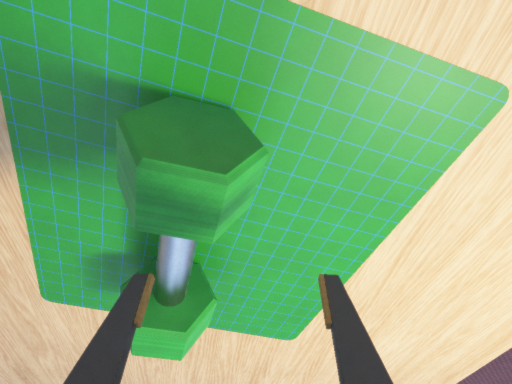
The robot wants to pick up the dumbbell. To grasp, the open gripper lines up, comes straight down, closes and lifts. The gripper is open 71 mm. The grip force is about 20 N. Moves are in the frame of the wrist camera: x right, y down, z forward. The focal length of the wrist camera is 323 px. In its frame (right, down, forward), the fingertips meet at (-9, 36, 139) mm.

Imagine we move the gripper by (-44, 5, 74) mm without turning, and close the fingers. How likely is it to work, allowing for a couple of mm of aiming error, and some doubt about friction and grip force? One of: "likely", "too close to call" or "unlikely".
too close to call
